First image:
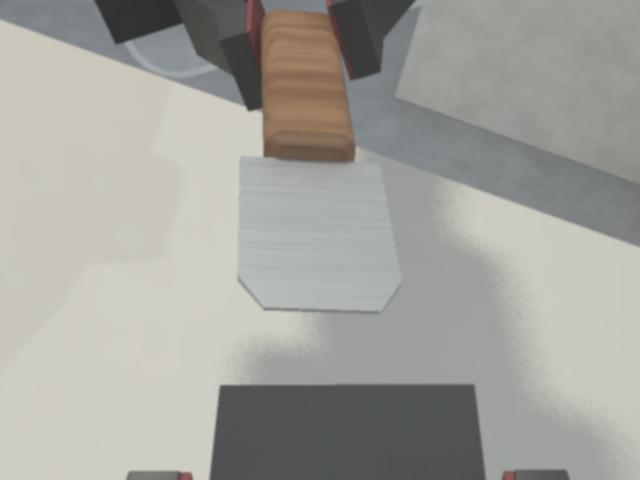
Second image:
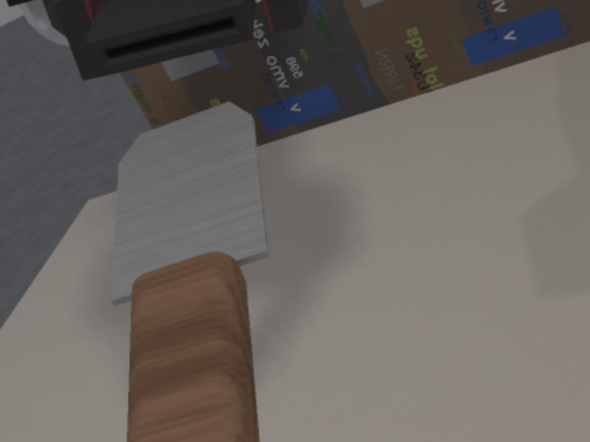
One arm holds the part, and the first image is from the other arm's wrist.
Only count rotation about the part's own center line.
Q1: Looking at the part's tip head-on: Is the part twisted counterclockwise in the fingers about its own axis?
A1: No
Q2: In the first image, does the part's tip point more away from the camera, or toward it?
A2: Toward
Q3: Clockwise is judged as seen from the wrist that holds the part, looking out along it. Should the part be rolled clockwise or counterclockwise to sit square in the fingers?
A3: Clockwise
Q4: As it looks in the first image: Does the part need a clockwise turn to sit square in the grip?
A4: No
